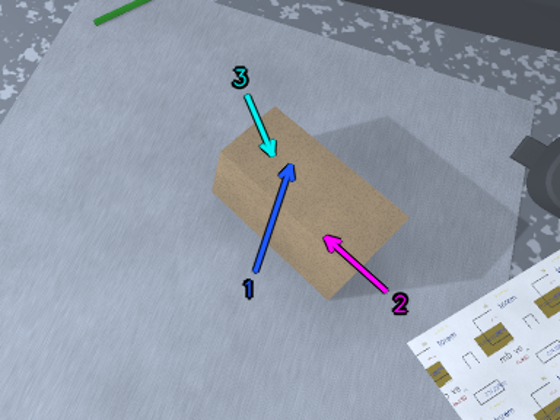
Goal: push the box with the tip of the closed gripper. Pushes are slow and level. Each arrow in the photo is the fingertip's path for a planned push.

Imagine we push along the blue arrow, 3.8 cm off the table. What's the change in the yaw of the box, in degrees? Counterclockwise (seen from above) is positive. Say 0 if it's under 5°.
-32
